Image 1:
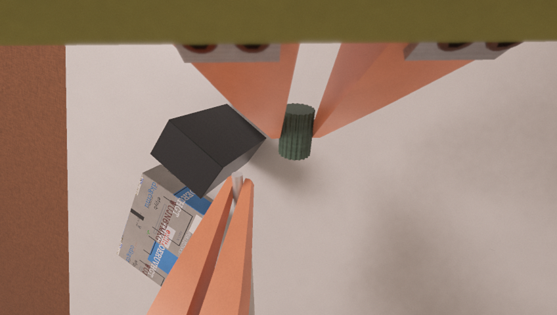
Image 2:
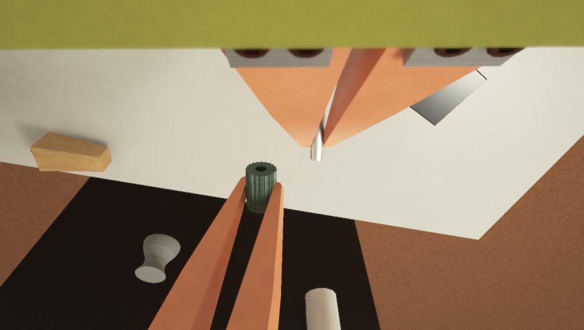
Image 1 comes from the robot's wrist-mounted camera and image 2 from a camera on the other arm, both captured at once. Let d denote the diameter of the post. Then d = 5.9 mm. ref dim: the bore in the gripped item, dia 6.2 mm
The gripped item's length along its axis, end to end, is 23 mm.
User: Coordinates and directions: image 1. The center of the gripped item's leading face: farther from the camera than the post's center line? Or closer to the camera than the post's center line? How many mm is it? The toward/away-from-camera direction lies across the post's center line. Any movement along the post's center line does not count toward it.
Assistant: 0.2 mm farther

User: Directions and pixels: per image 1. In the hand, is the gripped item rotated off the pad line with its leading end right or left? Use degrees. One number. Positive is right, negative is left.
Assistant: -3

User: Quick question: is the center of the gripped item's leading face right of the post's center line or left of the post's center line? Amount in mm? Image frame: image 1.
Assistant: 29.6 mm right

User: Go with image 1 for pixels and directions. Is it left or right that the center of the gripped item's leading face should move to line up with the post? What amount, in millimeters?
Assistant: 29.6 mm left

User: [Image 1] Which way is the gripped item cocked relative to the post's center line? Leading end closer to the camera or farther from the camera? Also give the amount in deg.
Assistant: 3 degrees farther
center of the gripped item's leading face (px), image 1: (294, 152)
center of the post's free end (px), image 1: (237, 174)
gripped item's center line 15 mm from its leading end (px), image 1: (296, 125)
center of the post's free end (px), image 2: (316, 158)
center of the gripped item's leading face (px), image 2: (261, 168)
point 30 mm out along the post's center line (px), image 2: (314, 208)
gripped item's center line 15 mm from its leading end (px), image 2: (261, 192)
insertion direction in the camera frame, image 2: [0.00, -0.87, -0.50]
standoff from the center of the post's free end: 12.0 mm
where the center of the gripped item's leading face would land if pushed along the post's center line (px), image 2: (259, 148)
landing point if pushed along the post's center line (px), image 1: (293, 173)

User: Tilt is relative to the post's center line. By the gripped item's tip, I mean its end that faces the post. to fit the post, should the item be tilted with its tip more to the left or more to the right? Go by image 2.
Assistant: left
